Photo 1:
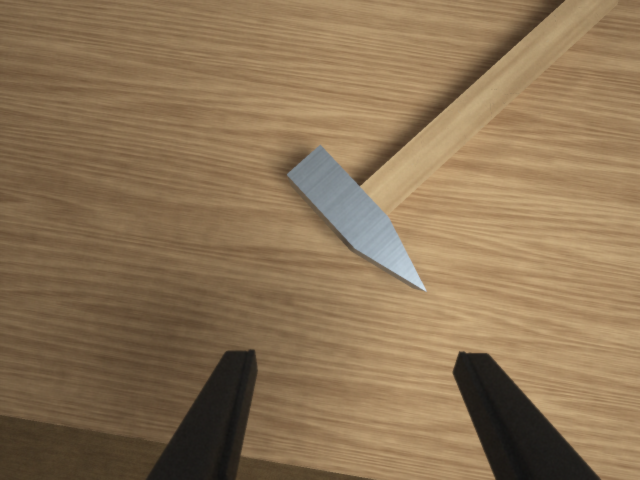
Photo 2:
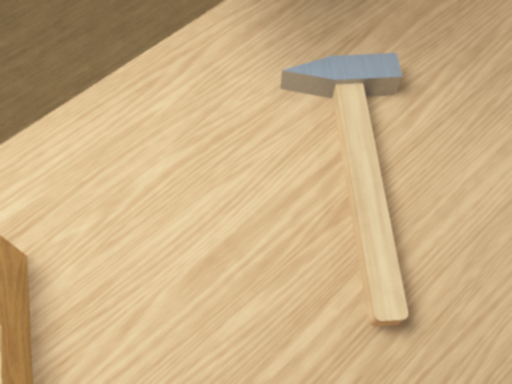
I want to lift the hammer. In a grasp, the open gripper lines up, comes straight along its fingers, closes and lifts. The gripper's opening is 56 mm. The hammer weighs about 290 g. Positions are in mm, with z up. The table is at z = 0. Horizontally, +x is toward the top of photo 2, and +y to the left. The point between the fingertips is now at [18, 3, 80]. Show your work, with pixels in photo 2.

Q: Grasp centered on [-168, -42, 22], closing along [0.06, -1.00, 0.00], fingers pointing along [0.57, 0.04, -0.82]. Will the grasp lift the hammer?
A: Open fingertips: [339, 268] and [432, 263]
Their height above the table: 22 mm
Way in: clear.
Between the pads: nothing. They close 4 mm short of it.
Answer: No.
